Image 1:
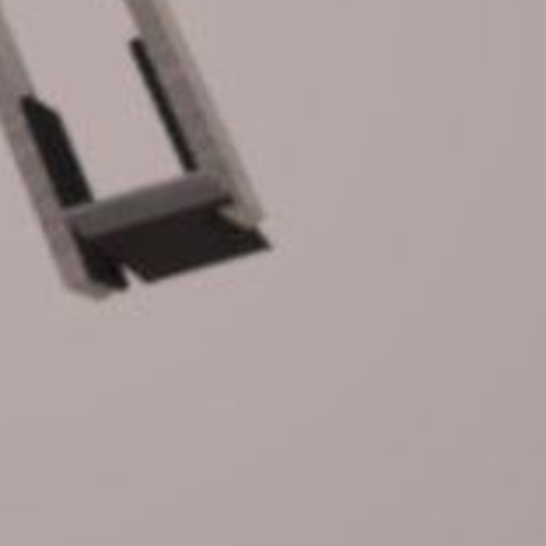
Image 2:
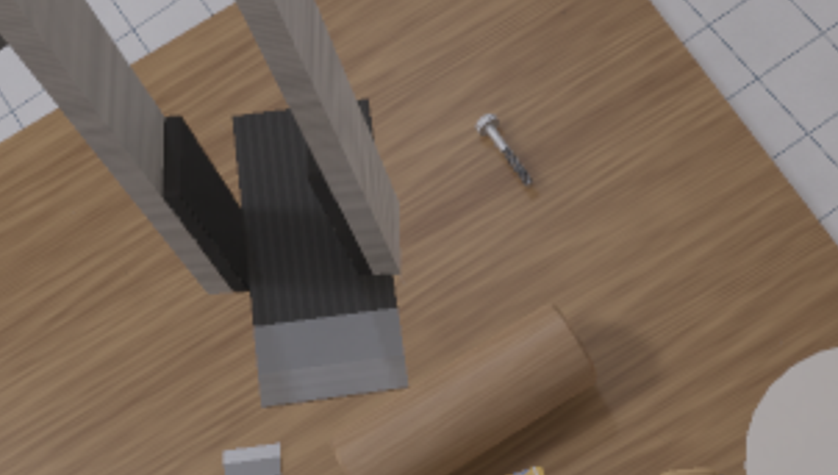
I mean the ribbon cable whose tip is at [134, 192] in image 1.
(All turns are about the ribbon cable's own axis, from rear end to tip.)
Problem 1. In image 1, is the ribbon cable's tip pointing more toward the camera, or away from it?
Toward
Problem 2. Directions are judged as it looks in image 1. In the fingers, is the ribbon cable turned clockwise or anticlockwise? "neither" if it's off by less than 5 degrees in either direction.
Clockwise
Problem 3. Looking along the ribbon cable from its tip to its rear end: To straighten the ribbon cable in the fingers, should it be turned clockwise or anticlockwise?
Anticlockwise
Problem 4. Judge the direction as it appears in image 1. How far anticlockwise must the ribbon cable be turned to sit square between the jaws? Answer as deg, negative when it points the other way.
8.3
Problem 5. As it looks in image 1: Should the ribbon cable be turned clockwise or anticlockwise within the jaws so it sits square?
Anticlockwise
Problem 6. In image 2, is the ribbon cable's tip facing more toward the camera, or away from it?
Toward
